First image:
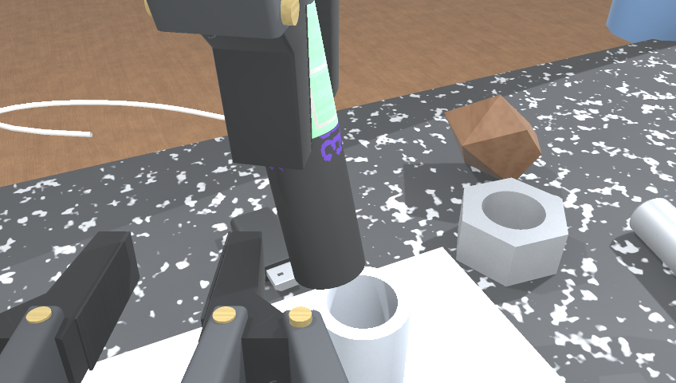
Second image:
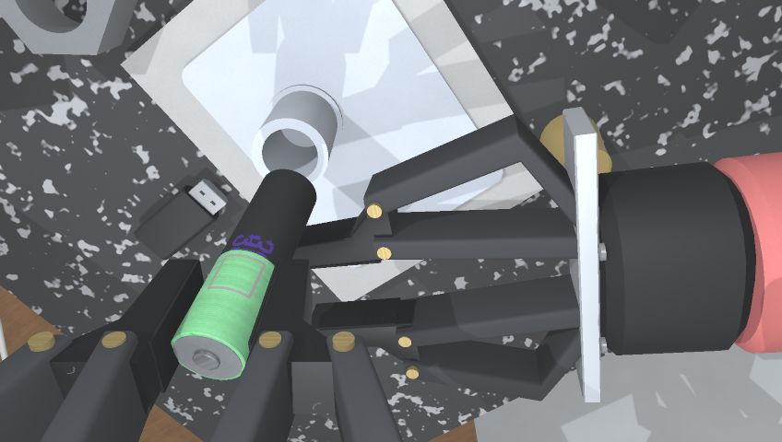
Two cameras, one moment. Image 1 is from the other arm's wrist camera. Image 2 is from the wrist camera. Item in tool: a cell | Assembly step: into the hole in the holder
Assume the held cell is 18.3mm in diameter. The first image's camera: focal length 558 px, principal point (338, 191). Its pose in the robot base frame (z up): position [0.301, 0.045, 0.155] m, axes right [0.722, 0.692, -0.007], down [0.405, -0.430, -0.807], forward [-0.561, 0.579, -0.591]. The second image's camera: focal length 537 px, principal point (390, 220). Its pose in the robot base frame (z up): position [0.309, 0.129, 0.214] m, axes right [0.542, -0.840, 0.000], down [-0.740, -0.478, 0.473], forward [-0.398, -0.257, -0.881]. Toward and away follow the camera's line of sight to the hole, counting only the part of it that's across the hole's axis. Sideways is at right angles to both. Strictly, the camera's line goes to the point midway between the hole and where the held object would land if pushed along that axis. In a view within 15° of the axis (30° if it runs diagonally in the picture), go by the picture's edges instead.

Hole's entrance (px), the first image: (362, 300)
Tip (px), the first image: (329, 268)
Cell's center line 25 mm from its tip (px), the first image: (309, 179)
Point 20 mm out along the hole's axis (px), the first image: (363, 243)
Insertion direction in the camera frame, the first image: [0.01, 0.81, 0.59]
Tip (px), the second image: (289, 191)
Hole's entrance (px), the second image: (290, 155)
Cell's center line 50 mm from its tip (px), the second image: (231, 309)
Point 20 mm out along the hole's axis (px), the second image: (279, 179)
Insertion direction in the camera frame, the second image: [0.00, -0.47, 0.88]
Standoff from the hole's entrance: 10.9 mm
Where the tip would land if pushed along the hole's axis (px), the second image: (294, 178)
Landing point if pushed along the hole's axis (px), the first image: (330, 298)
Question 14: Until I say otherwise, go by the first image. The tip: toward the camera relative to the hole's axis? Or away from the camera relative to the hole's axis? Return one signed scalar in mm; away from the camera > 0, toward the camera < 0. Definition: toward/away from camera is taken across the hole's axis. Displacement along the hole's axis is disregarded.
0.5
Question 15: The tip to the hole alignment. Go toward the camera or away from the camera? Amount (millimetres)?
Toward, 0.5 mm
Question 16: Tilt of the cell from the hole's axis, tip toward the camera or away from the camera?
Toward
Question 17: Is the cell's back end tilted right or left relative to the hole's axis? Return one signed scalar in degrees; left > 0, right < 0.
10
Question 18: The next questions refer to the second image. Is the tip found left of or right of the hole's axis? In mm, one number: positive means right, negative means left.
4.4
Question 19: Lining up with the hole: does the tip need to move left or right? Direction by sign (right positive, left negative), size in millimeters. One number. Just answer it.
-4.4
